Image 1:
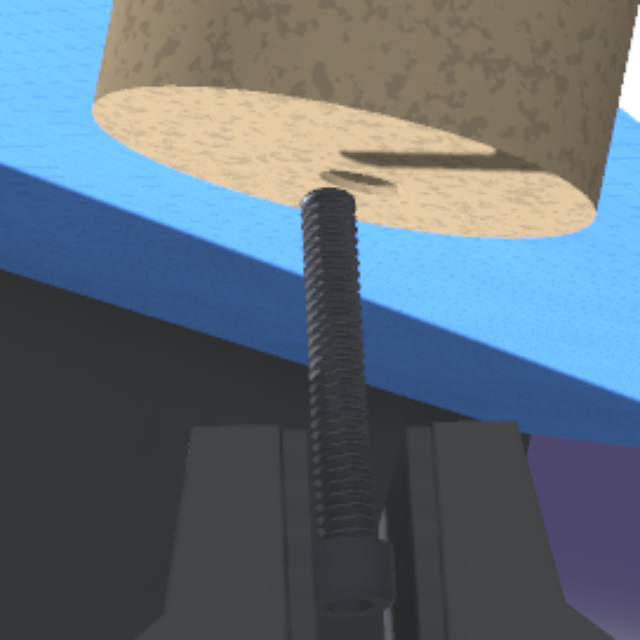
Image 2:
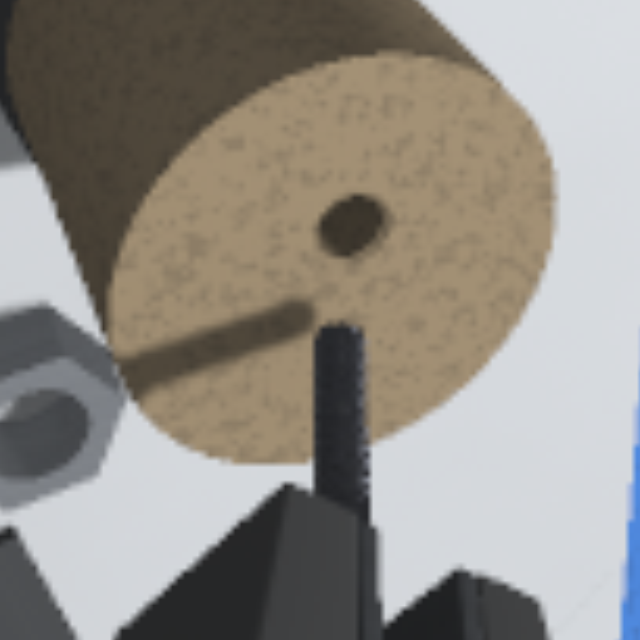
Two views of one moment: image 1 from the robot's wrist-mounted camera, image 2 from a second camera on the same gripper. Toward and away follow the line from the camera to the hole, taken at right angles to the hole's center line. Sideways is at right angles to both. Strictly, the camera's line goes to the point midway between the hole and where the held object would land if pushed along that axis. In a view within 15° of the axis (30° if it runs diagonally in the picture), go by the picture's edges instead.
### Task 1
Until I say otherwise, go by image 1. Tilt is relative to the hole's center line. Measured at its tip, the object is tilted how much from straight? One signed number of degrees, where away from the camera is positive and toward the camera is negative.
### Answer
+19°
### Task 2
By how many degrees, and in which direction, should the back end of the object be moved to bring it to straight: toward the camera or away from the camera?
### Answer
19°, away from the camera
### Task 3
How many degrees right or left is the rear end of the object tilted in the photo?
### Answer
13° right.
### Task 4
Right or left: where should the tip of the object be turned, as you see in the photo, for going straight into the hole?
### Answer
right
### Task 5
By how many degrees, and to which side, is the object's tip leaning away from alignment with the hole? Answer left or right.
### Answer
13 degrees, left
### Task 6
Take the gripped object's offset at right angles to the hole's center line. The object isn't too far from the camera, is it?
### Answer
No, it isn't.
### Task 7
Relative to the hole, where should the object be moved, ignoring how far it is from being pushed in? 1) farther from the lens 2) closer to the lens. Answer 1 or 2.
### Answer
1
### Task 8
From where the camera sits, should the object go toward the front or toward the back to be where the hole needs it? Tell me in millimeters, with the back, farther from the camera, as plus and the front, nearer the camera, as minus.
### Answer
+7 mm
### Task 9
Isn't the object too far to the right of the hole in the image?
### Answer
No
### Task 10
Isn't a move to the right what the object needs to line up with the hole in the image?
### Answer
Yes
